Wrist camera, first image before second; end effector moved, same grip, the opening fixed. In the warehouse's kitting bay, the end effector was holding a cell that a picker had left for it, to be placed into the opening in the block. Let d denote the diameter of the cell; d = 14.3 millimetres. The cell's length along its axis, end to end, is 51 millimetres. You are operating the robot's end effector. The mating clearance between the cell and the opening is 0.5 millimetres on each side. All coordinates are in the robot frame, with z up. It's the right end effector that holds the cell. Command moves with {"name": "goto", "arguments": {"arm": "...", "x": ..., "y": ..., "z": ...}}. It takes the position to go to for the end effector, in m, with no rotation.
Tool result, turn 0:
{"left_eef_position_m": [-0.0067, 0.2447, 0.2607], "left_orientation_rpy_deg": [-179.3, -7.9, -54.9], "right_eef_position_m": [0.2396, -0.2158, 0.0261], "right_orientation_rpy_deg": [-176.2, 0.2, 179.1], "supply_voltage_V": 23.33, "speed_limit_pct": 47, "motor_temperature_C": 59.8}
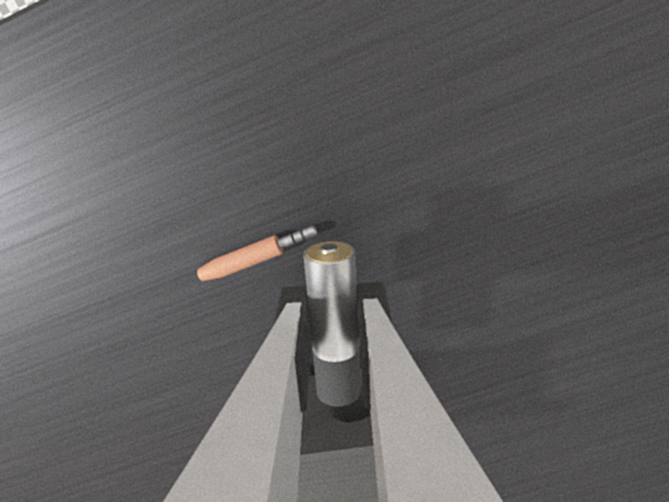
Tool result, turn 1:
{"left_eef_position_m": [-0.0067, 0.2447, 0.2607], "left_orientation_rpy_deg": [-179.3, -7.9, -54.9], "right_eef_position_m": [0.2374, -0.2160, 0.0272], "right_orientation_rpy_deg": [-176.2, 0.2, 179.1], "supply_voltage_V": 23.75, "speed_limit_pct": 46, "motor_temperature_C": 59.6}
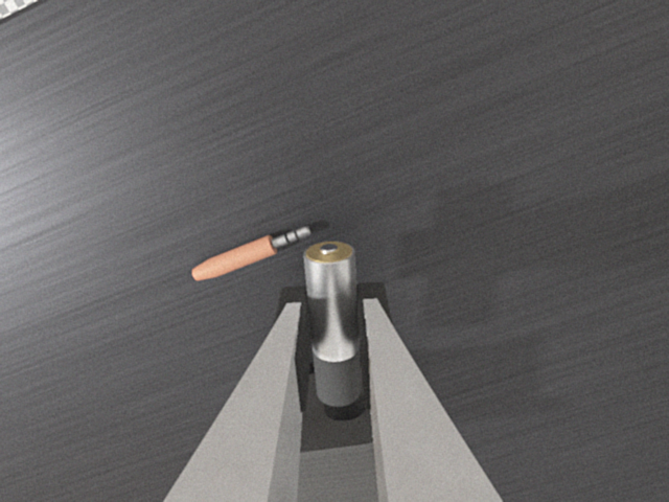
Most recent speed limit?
46%
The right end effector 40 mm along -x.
{"name": "goto", "arguments": {"arm": "right", "x": 0.1974, "y": -0.2160, "z": 0.0272}}
